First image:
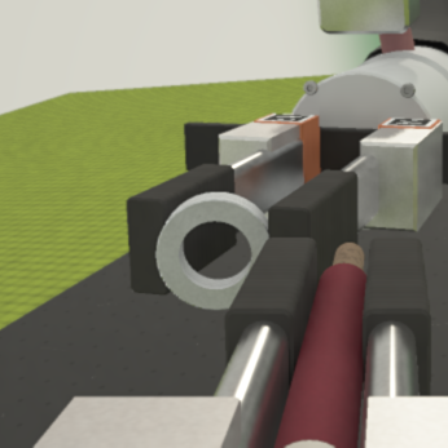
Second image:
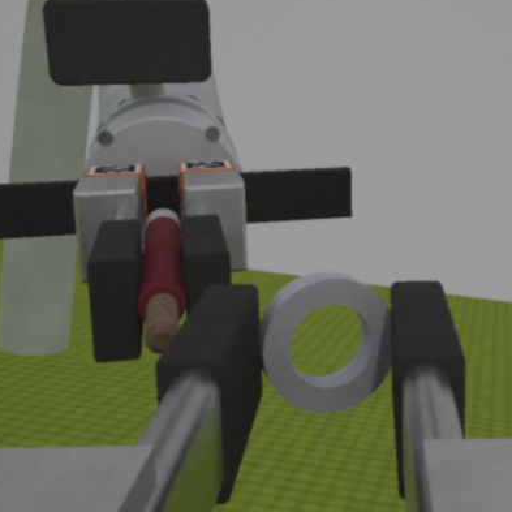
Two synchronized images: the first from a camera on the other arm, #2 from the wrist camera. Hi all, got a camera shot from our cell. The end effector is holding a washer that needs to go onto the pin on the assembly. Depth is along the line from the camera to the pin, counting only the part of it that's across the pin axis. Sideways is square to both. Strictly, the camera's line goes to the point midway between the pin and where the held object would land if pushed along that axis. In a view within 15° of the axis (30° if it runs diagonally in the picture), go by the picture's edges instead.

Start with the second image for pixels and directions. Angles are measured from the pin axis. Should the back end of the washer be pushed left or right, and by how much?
Left, 6°

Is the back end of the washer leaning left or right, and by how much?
Right, 6°

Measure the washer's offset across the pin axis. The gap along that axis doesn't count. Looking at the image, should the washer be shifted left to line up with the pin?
Yes

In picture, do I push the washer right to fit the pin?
No

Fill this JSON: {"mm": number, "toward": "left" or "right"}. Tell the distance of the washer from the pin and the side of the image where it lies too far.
{"mm": 27.7, "toward": "right"}

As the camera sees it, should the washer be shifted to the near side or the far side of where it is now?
the near side

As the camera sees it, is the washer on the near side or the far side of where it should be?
the far side

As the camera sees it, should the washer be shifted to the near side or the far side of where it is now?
the near side
